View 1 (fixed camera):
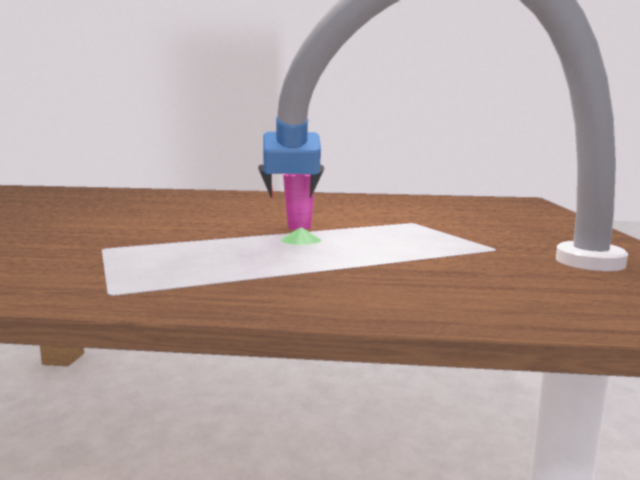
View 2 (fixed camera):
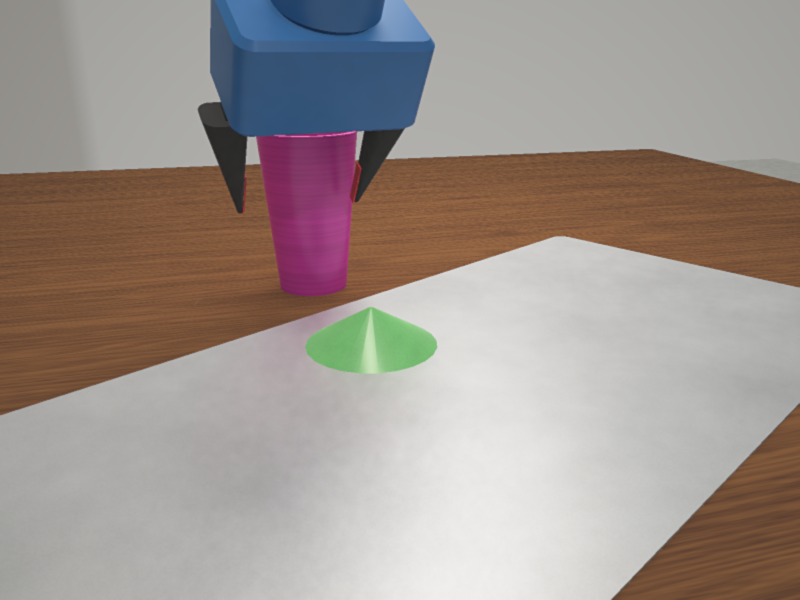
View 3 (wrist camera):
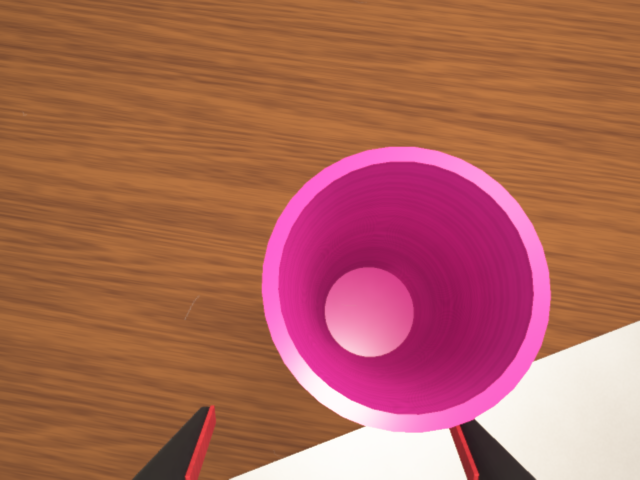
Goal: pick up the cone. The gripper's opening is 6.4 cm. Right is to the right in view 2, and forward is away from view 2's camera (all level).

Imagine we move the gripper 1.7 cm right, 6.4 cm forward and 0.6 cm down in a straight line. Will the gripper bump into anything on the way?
Yes.
